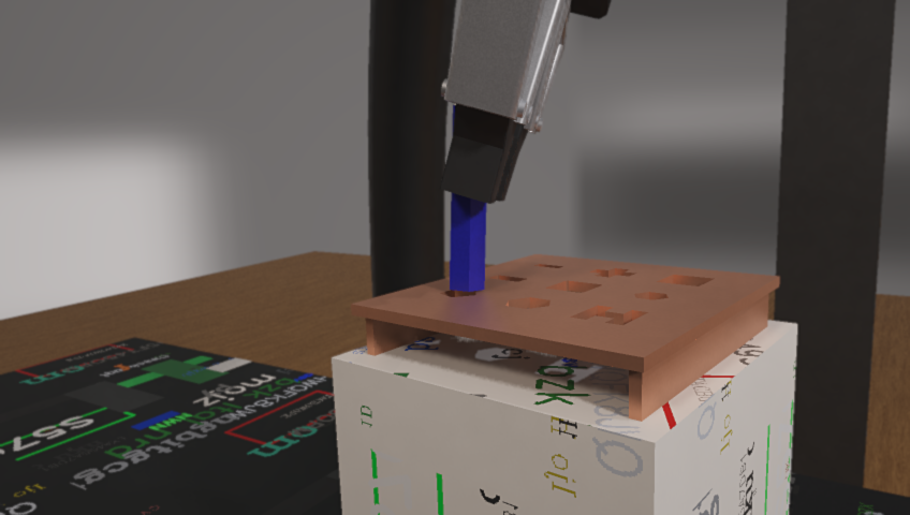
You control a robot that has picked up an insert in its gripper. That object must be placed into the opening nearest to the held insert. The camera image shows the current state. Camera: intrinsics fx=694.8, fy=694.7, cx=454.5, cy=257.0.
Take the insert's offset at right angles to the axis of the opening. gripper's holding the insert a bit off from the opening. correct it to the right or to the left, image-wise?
to the left
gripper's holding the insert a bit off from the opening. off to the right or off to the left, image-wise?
to the right
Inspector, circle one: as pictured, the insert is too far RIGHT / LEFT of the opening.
Right
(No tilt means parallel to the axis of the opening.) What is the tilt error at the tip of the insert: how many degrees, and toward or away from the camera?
4° toward the camera
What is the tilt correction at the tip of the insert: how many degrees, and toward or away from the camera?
4° away from the camera
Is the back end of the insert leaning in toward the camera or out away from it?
away
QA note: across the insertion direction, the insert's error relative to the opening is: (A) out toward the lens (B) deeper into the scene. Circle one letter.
B
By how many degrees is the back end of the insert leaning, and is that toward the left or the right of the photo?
3°, toward the right.
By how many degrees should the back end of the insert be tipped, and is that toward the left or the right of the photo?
3°, toward the left.
